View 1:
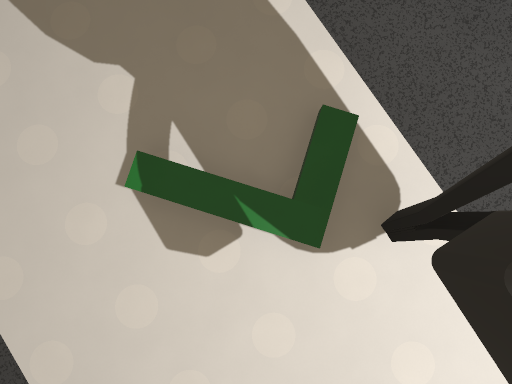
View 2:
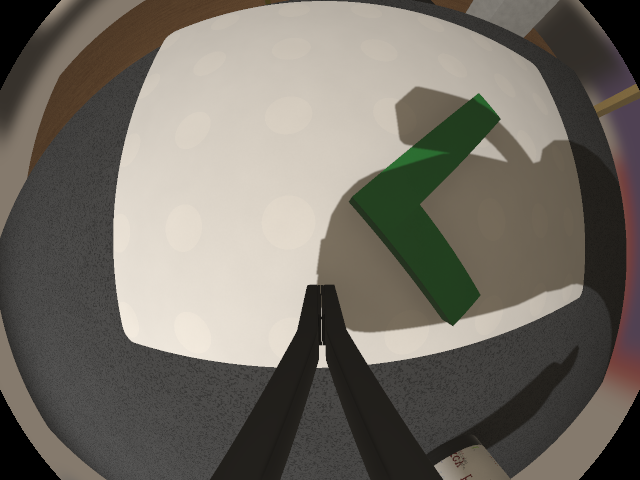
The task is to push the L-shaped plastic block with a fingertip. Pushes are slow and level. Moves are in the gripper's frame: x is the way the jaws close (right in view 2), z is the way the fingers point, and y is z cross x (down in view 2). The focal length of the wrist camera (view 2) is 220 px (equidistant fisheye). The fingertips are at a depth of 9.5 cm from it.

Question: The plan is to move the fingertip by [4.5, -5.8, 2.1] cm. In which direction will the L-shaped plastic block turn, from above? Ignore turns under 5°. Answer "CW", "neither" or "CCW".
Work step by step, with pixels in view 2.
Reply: The push goes from [321, 300] to [410, 165].
In view 2, it goes mostly up.
The center of mass is at [442, 185].
The push's line passes left of the center of mass.
Pushing up, left of the center of mass, turns it clockwise.
Answer: CW
